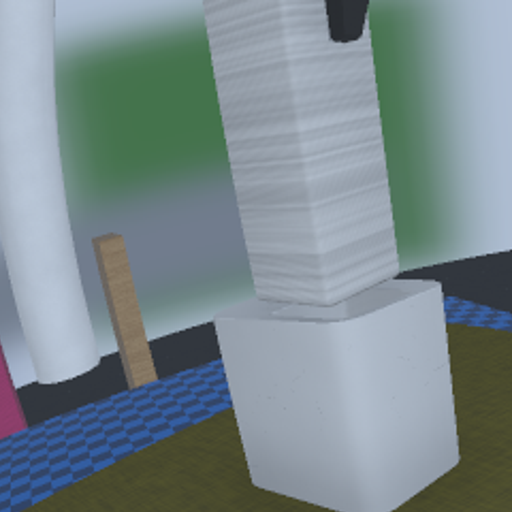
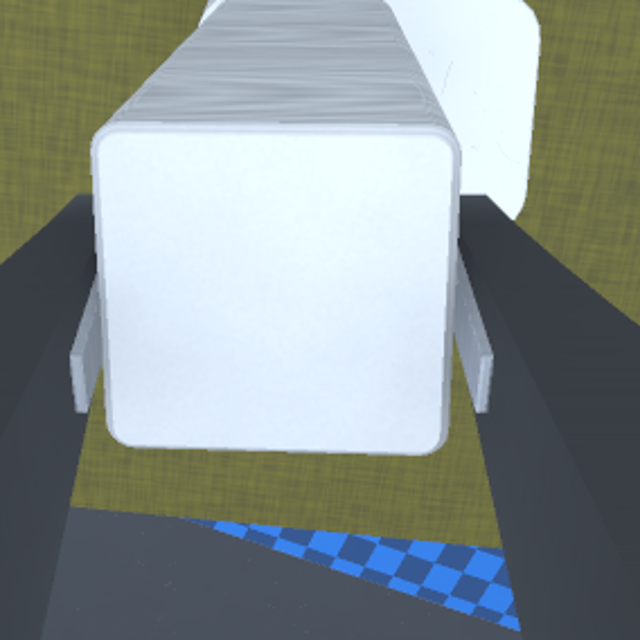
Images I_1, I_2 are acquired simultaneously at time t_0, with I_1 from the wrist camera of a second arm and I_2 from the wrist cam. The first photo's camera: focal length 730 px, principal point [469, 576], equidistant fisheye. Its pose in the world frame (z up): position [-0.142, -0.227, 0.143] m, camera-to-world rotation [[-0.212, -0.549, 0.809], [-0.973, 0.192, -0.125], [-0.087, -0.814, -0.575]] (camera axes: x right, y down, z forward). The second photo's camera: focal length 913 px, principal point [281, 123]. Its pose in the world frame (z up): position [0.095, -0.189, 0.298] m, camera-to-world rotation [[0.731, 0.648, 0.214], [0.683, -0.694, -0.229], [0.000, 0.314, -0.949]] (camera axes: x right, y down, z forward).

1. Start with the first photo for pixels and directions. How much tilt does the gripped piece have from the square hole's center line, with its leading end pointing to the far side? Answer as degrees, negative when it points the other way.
4.9

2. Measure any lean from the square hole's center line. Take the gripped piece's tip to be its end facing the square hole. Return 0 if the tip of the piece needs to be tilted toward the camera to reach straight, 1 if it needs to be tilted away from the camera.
0

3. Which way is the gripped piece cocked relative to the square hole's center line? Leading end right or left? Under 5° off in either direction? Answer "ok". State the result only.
ok

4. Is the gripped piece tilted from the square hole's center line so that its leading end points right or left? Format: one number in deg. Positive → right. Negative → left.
0.7

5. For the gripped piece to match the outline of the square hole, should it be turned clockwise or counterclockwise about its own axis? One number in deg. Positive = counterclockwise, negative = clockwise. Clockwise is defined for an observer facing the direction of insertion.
-0.3

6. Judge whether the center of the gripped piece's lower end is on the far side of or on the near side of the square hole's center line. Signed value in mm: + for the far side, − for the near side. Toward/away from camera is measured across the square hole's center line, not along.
-4.8

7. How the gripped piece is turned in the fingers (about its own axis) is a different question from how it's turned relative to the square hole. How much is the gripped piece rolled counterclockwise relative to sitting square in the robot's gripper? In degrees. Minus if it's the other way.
0.2
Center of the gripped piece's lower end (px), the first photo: [328, 286]
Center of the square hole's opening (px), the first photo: [341, 301]
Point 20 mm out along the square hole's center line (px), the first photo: [334, 252]
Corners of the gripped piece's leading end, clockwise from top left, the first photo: [258, 300], [327, 269], [399, 274], [330, 307]
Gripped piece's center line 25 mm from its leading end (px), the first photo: [318, 224]
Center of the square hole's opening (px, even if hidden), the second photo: [305, 100]
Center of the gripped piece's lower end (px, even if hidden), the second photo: [304, 84]
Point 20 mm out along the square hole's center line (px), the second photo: [307, 126]
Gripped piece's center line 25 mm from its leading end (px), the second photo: [300, 109]
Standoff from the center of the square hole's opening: 7.7 mm
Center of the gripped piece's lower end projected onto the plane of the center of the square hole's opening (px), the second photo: [303, 76]
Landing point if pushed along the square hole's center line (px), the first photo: [331, 305]

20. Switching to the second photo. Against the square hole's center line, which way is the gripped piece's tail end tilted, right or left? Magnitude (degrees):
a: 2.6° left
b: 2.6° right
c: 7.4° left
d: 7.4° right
a
